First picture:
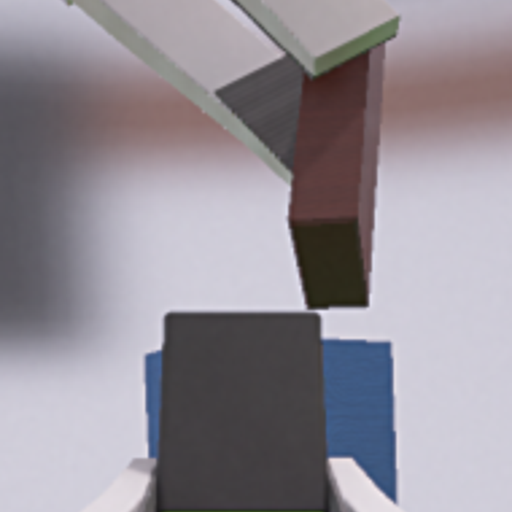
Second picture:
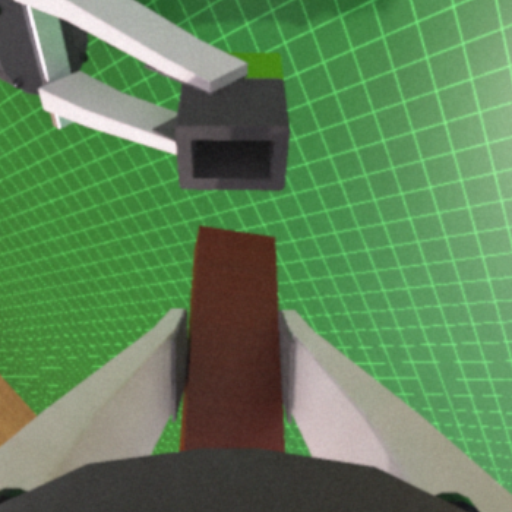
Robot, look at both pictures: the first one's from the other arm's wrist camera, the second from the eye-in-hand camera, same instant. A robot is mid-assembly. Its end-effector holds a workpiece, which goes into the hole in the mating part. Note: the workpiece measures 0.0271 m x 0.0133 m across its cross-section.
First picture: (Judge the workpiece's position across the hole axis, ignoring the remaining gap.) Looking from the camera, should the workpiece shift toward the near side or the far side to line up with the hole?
Near side
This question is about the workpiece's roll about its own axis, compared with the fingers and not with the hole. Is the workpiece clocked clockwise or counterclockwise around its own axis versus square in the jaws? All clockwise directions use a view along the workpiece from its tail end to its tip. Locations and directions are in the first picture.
Clockwise
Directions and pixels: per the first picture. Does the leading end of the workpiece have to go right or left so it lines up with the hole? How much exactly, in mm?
17.3 mm left
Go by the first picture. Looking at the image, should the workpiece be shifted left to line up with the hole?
Yes
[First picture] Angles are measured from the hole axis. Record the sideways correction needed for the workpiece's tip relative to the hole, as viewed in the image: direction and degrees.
Right, 6°
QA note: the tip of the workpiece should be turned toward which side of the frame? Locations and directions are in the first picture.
Right
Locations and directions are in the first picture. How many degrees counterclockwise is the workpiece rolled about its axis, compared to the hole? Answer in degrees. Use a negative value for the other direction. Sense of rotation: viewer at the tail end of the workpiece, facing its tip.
-11
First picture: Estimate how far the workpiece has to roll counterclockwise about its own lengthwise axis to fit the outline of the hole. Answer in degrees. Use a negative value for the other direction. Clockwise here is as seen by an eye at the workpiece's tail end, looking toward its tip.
11
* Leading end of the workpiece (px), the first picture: x=330, y=269
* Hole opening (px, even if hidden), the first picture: x=242, y=376
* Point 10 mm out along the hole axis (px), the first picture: x=242, y=331
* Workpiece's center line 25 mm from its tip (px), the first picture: x=338, y=173
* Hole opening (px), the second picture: x=232, y=160
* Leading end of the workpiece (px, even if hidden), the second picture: x=234, y=242
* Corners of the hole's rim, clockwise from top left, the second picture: x=190, y=139, x=274, y=140, x=271, y=179, x=192, y=178
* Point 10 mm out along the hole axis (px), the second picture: x=231, y=175
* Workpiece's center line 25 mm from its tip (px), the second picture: x=233, y=297
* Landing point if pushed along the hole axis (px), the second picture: x=234, y=199
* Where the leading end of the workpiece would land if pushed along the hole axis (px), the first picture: x=335, y=379
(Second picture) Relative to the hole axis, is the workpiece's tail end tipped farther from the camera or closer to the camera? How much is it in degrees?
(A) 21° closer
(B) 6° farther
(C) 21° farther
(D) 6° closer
B
